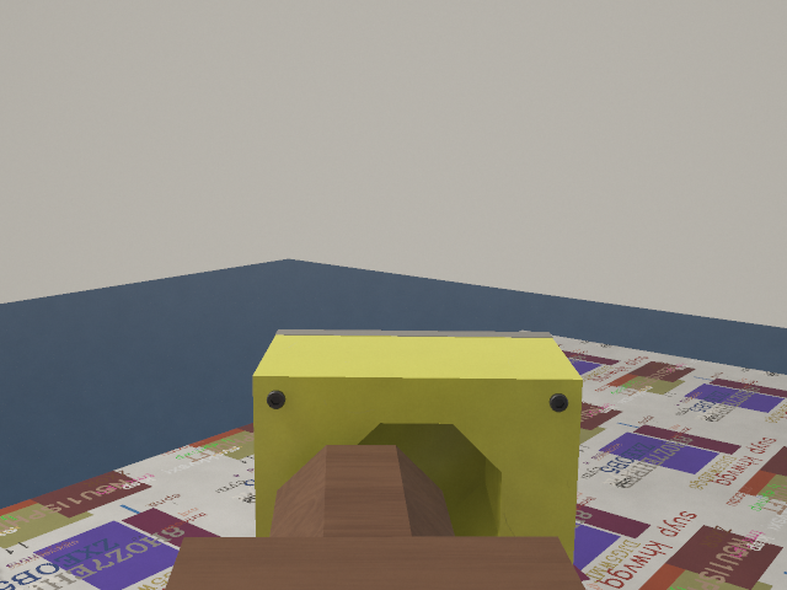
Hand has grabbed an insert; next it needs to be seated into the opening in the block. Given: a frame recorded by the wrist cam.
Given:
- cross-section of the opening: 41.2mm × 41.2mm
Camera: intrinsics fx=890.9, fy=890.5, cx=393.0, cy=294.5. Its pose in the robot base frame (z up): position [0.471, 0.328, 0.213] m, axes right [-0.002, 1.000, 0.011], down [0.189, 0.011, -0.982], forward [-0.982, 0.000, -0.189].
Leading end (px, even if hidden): (359, 521)
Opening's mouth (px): (414, 505)
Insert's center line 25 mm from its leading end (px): (362, 574)
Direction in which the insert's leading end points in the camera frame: [-0.06, -0.19, 0.98]
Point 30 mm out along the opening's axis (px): (418, 566)
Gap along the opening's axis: 5 mm
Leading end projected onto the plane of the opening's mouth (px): (360, 512)
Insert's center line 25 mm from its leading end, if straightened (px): (354, 573)
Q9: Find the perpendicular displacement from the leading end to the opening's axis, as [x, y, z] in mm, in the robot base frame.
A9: [0.0, 13.2, 2.1]
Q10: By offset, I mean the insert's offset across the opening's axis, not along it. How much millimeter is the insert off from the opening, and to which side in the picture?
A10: 13 mm to the left
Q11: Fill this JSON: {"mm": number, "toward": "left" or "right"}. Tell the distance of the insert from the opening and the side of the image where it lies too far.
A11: {"mm": 13, "toward": "left"}
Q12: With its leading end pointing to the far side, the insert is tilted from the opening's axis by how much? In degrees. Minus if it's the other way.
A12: 0
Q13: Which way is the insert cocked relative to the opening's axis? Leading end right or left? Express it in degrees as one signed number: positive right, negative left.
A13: -4
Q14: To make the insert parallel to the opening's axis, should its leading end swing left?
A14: No
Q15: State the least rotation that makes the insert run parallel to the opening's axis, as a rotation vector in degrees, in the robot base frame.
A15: [0, 0, -4]
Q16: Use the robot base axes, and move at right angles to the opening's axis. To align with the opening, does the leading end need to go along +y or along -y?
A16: +y
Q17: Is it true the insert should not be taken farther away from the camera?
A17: Yes
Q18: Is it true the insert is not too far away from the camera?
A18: No
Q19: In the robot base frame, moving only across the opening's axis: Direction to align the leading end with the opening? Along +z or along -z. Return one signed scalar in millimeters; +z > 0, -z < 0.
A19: 2
